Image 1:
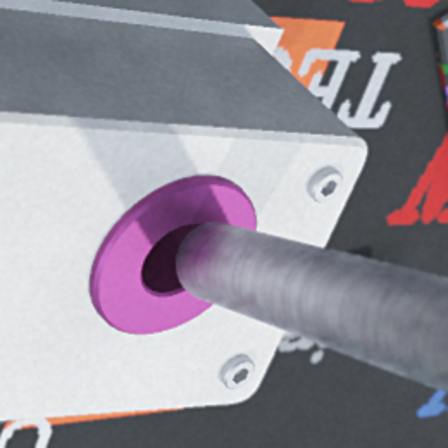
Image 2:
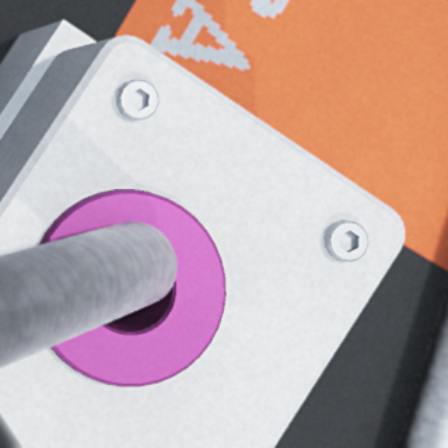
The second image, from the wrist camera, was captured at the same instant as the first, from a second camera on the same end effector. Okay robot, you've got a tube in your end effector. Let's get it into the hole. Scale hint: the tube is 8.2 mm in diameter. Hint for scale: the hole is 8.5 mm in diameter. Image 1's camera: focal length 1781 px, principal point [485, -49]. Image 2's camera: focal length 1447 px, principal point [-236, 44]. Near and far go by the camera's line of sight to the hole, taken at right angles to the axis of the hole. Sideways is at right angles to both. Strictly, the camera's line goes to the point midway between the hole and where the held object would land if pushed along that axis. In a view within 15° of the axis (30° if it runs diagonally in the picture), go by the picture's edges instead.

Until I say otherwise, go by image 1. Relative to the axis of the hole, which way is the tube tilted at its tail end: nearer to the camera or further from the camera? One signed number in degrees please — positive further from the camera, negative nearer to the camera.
-33

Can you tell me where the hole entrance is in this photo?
[179, 260]

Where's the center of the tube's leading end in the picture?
[213, 261]

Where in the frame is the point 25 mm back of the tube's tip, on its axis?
[300, 288]

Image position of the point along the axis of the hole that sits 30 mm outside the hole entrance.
[340, 444]

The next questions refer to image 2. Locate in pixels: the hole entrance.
[130, 288]

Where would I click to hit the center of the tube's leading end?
[135, 263]

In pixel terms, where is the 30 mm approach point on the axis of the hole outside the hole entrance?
[235, 330]

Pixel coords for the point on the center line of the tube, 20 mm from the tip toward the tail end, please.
[57, 290]

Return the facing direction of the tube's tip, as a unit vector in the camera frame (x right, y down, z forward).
[0.55, 0.01, 0.84]

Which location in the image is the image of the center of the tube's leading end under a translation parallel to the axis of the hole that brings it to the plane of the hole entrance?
[128, 261]

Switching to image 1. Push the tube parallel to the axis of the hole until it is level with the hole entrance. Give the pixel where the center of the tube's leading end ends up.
[201, 247]

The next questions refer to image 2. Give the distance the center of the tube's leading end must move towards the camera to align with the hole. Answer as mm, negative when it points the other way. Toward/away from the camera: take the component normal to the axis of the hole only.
-1.0

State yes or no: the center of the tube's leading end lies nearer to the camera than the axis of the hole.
Yes
